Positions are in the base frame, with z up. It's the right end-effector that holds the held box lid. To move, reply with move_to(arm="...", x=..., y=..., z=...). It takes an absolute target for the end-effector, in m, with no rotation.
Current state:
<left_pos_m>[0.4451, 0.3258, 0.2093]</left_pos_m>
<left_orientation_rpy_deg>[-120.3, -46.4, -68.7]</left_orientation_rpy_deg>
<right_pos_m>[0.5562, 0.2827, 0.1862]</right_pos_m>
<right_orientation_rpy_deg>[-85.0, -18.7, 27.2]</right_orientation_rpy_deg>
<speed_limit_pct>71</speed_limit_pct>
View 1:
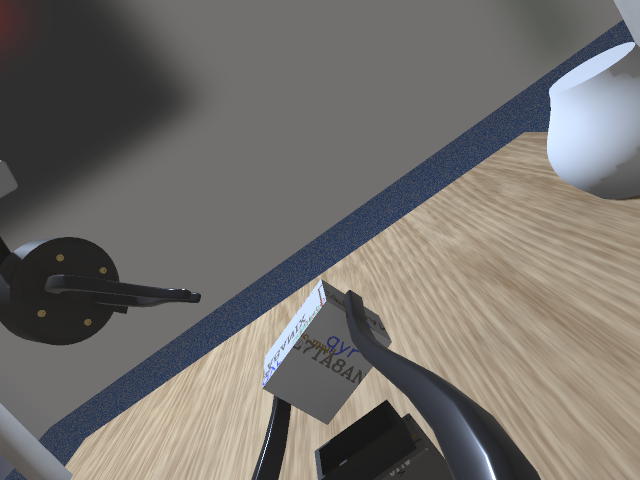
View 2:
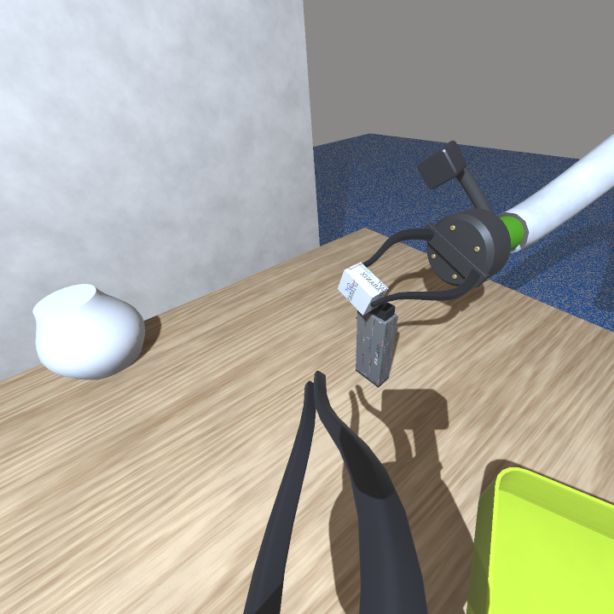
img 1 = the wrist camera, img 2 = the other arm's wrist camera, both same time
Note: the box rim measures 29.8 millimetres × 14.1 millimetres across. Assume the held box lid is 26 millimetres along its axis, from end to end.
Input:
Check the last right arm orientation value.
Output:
[-85.0, -18.7, 27.2]
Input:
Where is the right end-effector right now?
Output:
[0.5562, 0.2827, 0.1862]
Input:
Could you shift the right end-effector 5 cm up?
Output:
move_to(arm="right", x=0.5562, y=0.2827, z=0.2362)
